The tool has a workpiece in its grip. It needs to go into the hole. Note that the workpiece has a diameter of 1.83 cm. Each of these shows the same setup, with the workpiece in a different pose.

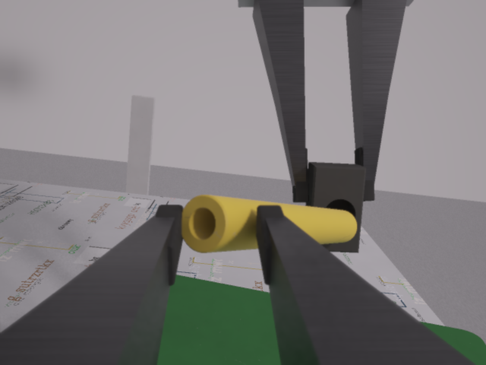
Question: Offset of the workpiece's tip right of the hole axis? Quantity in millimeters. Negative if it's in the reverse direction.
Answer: -0.3
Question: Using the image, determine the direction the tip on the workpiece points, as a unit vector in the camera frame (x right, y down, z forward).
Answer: [0.50, 0.09, 0.86]
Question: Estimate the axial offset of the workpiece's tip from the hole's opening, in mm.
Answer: 5.4

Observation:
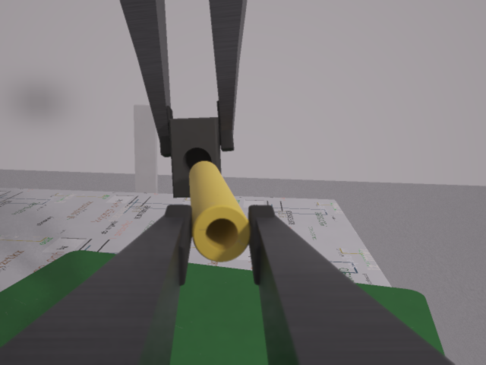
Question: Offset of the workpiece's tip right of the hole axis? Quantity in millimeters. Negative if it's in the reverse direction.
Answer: +6.4
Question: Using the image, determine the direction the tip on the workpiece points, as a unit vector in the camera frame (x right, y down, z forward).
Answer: [-0.12, -0.14, 0.98]
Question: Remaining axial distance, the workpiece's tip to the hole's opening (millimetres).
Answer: Hard to tell when looking along the axis: about 2 to 32 mm. A side view would help.

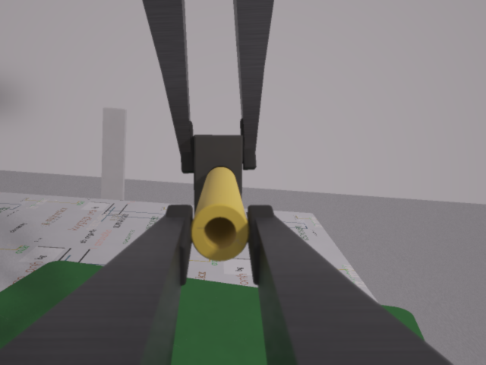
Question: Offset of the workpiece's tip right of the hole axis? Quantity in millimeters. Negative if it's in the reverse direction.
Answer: 0.0
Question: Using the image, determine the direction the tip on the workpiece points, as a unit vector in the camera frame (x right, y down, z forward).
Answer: [-0.05, -0.11, 0.99]
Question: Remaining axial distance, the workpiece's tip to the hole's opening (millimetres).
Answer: Hard to tell when looking along the axis: about 0 to 23 mm. A side view would help.

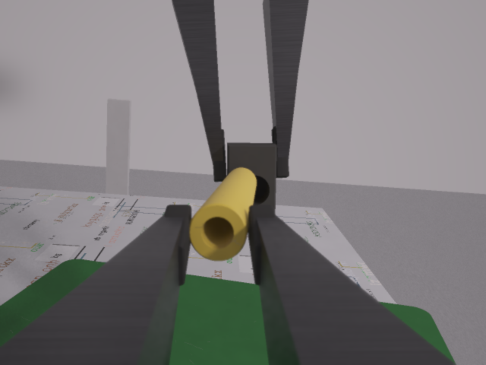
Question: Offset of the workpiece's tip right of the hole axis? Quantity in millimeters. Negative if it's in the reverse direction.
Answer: -8.2
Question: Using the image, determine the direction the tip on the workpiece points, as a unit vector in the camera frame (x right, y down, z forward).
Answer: [0.05, -0.11, 0.99]
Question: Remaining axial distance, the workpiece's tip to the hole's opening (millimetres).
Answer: Hard to tell when looking along the axis: about 0 to 19 mm. A side view would help.

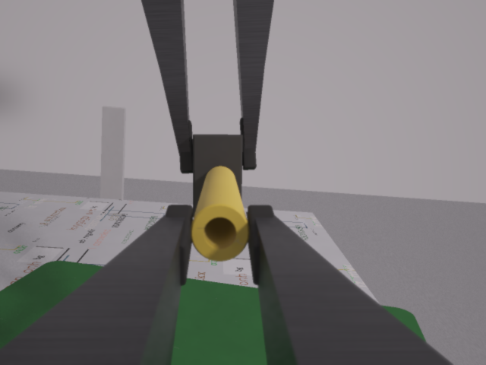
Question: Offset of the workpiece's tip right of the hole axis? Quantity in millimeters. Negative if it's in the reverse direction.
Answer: 0.0
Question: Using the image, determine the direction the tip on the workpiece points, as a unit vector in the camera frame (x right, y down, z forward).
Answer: [-0.05, -0.12, 0.99]
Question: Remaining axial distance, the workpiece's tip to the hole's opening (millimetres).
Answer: Hard to tell when looking along the axis: about 0 to 18 mm. A side view would help.

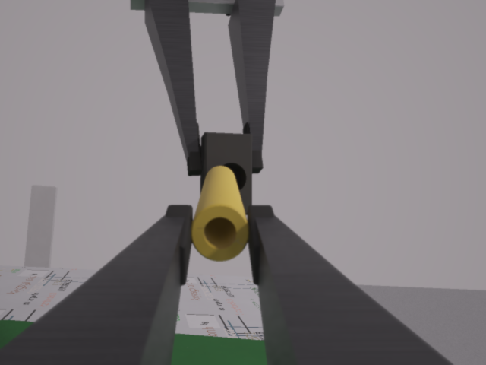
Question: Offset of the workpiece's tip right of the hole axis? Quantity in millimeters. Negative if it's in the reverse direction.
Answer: -7.4
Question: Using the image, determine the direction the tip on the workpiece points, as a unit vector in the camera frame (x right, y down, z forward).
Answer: [-0.05, -0.12, 0.99]
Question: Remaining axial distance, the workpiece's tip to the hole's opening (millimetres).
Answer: Hard to tell when looking along the axis: about 0 to 19 mm. A side view would help.

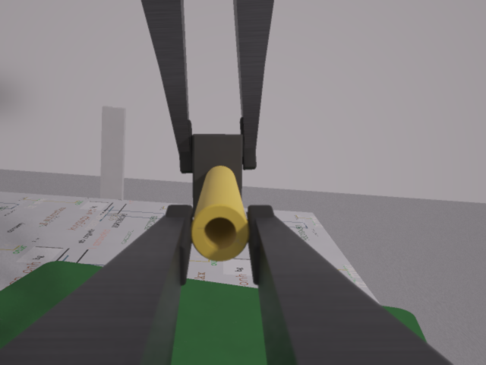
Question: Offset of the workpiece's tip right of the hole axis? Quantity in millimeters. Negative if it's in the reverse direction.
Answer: 0.0
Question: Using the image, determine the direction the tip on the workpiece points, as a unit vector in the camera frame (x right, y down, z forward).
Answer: [-0.05, -0.12, 0.99]
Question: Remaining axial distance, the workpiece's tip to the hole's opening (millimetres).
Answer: Hard to tell when looking along the axis: about 0 to 16 mm. A side view would help.
